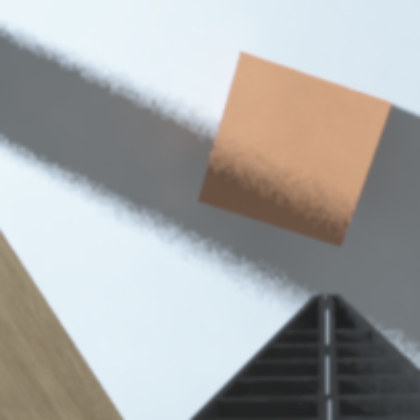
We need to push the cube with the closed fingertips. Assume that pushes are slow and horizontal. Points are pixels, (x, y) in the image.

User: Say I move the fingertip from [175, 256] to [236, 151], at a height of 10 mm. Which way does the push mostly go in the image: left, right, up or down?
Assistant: up

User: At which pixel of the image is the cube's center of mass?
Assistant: [295, 145]

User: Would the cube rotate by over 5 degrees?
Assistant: Yes
